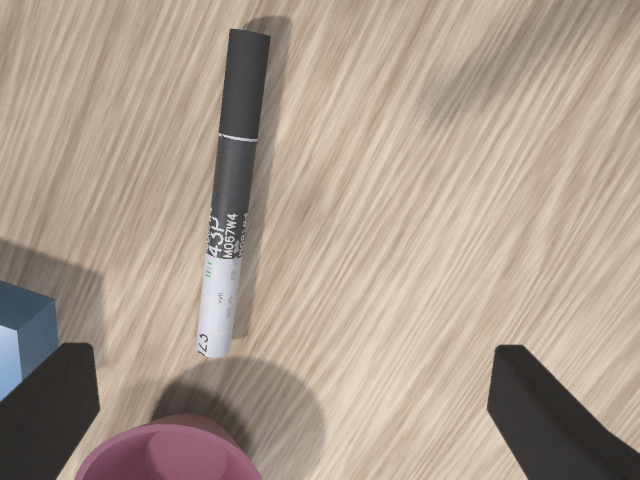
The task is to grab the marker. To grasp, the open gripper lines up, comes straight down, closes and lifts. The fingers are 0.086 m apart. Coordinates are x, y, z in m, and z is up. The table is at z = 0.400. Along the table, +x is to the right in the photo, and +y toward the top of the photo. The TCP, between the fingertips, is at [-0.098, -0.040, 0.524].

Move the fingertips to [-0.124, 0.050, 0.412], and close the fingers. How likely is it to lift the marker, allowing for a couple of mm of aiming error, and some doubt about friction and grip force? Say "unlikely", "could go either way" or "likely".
unlikely

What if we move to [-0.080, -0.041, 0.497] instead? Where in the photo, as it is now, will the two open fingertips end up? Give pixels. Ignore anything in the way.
[206, 324] and [520, 325]

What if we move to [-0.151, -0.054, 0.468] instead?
[5, 323] and [268, 324]

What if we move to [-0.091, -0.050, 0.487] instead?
[175, 335] and [464, 337]

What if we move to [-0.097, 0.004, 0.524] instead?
[75, 172] and [520, 181]
